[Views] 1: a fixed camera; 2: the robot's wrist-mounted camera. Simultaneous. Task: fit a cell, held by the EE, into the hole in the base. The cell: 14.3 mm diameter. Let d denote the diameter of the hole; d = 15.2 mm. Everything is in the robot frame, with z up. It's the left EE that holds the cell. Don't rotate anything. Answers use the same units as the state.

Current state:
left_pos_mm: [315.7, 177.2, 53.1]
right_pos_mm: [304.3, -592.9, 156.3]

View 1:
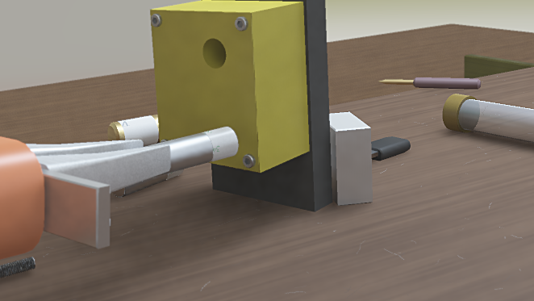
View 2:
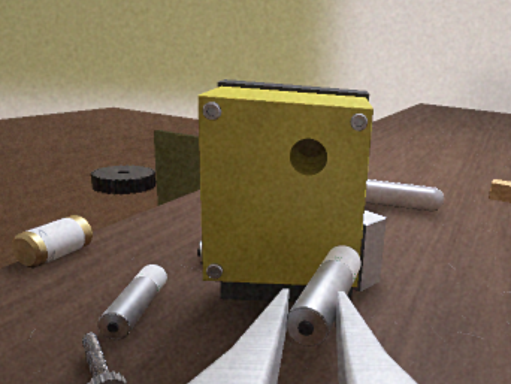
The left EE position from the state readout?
[315.7, 177.2, 53.1]

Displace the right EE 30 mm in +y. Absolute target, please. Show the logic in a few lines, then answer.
Now at [304.3, -592.9, 156.3]
Move by [0.0, 30.0, 0.0]
x: 304.3 + 0.0 = 304.3
y: -592.9 + 30.0 = -562.9
z: 156.3 + 0.0 = 156.3
Answer: [304.3, -562.9, 156.3]
